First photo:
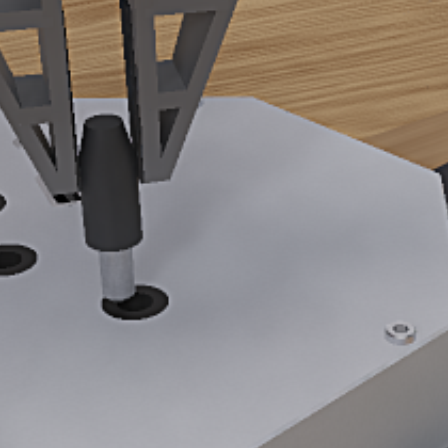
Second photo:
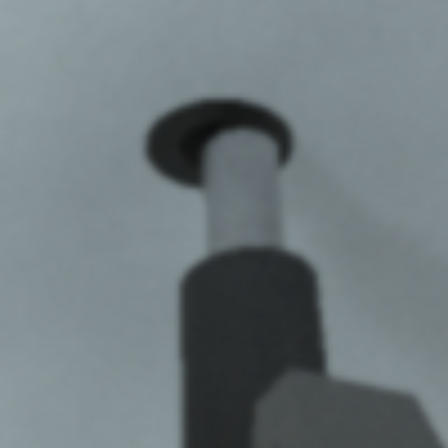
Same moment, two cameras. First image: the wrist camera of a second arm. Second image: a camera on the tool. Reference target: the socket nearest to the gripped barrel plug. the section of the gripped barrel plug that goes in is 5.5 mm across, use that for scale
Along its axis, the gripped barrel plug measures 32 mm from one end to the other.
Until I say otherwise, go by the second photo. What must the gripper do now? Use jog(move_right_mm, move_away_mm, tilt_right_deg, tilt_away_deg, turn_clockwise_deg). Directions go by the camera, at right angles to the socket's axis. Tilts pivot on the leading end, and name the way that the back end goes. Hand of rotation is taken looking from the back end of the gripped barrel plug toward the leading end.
jog(-1.5, 2.0, -2, 0, 0)
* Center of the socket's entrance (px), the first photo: (135, 302)
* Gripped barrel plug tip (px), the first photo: (119, 296)
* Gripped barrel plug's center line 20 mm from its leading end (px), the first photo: (109, 189)
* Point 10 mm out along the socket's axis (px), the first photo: (132, 250)
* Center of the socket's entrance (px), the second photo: (219, 145)
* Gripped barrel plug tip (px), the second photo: (240, 144)
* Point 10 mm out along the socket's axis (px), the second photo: (220, 271)
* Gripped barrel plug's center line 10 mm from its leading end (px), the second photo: (248, 272)
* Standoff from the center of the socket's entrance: 1.4 mm
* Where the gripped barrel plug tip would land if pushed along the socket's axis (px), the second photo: (239, 128)
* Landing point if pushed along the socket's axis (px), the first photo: (119, 302)
